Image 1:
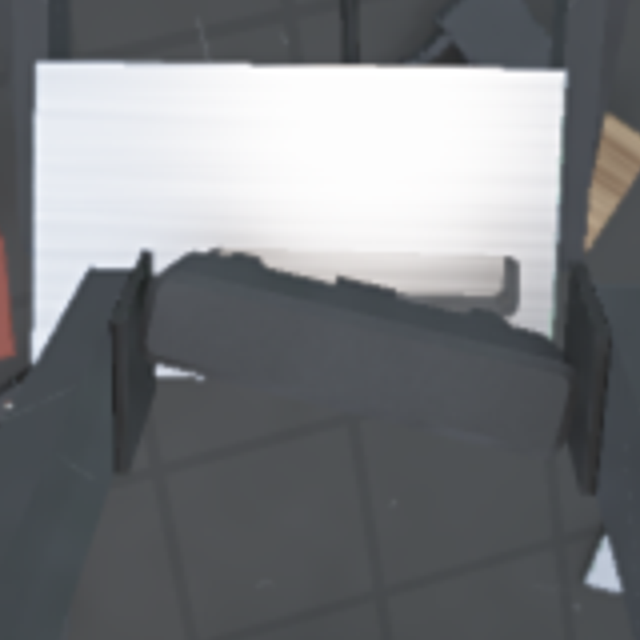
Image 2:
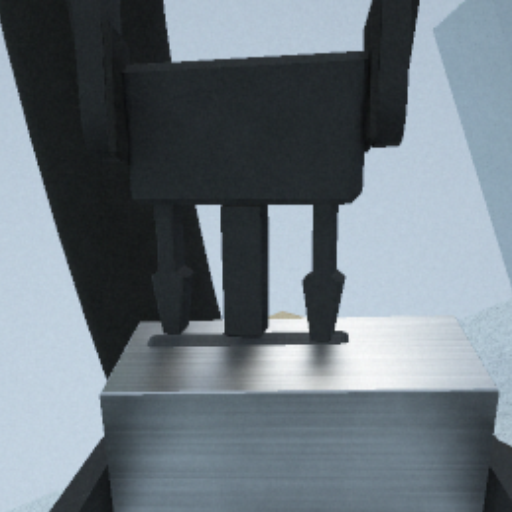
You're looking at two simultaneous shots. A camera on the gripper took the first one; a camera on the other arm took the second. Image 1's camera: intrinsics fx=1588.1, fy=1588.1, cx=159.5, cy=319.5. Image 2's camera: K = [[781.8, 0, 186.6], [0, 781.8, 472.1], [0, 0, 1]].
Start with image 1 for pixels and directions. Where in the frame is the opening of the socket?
(360, 282)
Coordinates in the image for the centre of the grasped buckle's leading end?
(360, 305)
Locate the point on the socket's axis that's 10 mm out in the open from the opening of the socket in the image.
(359, 292)
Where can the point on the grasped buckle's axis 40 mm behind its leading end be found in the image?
(354, 360)
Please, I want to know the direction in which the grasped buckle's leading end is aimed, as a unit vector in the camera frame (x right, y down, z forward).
[0.14, -0.13, 0.98]
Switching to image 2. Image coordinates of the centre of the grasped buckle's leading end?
(247, 333)
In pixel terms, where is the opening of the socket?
(246, 339)
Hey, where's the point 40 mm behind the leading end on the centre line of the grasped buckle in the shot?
(241, 75)
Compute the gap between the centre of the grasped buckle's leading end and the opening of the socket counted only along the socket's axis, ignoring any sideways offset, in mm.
0 mm
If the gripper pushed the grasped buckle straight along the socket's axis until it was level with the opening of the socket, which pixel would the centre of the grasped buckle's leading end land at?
(247, 334)
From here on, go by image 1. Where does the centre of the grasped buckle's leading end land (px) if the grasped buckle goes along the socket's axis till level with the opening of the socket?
(360, 305)
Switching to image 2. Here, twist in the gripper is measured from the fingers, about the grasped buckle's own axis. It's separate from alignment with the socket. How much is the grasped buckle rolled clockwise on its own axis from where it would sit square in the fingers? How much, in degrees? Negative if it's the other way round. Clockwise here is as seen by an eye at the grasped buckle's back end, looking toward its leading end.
12
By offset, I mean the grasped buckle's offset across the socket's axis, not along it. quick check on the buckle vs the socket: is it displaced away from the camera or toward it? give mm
away from the camera, 2 mm
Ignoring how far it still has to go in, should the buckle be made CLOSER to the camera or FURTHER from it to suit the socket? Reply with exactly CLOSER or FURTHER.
CLOSER
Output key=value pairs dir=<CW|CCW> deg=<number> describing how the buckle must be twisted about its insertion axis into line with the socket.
dir=CCW deg=12
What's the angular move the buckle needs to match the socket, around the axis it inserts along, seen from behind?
12 degrees counterclockwise
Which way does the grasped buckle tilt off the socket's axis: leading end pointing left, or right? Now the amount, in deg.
0°
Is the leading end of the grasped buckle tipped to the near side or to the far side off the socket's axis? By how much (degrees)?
0°
